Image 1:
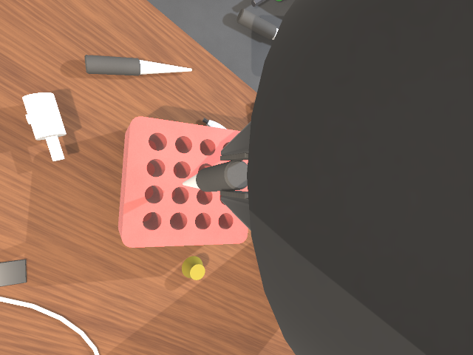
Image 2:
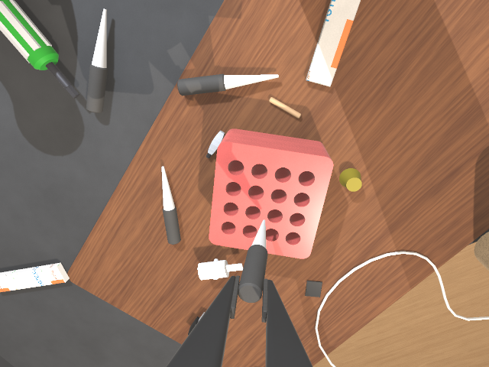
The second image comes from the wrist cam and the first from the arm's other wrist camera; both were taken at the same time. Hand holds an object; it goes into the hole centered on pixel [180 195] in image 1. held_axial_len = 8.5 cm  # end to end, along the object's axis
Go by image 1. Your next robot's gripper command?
Tilt the object's back end 4 degrees toward the bottom of the picture, pivoting on its tip. Move the object 9 mm toward the bottom of the picture. Then guide it straight in.
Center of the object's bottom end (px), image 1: (184, 183)
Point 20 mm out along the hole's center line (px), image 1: (187, 197)
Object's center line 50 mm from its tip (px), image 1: (209, 179)
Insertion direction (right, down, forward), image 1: [-0.43, 0.02, 0.90]
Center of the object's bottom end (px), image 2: (264, 221)
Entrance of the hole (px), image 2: (275, 216)
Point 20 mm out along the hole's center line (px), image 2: (275, 228)
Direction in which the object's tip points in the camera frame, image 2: [0.15, -0.34, 0.93]
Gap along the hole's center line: 10 mm
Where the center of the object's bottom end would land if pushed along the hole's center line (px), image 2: (264, 215)
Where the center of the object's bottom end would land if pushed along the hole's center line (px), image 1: (180, 183)
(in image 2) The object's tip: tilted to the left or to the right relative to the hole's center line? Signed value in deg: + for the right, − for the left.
4
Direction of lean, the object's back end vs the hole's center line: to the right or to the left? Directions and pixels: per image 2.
Left
